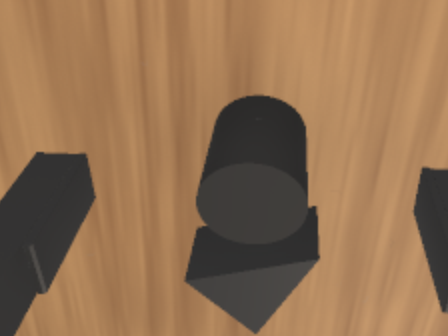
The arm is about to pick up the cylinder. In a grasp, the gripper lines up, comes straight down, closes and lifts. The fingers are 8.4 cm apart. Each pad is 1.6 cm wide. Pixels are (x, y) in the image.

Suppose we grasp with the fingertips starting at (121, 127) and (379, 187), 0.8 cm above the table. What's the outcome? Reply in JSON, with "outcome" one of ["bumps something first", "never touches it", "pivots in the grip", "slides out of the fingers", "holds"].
{"outcome": "holds"}
